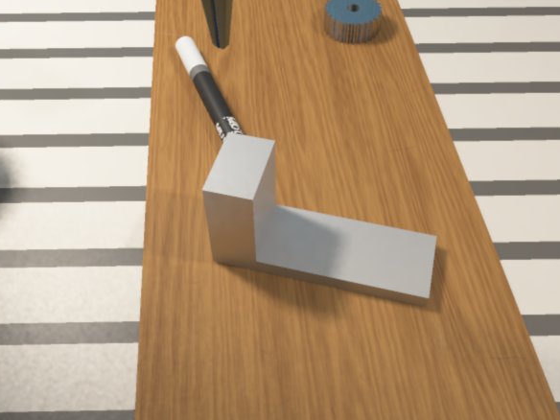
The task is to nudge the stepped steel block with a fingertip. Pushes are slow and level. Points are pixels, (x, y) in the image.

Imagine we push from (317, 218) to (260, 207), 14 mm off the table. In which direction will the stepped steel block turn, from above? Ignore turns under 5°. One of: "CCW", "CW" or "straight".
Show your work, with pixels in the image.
In the image, it goes mostly left.
The center of mass is at (279, 220). Projected to the push's height, it's at (279, 230).
The push's line passes above the center of mass.
Pushing left, above the center of mass, turns it counterclockwise.
Answer: CCW
